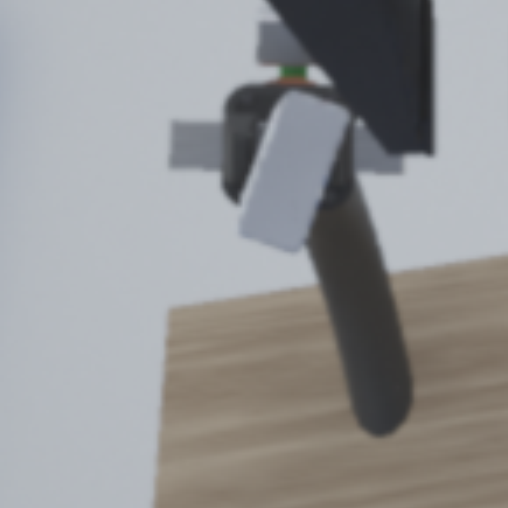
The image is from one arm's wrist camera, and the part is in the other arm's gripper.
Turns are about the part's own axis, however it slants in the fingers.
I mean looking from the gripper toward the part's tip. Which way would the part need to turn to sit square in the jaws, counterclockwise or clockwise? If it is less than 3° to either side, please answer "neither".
clockwise
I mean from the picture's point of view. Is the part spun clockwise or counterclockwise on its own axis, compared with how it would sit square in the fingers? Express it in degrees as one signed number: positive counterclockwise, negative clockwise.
-18.3
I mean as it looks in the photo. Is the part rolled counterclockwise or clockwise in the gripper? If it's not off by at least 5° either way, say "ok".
clockwise
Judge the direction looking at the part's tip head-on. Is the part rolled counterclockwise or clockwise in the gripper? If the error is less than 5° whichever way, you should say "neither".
clockwise
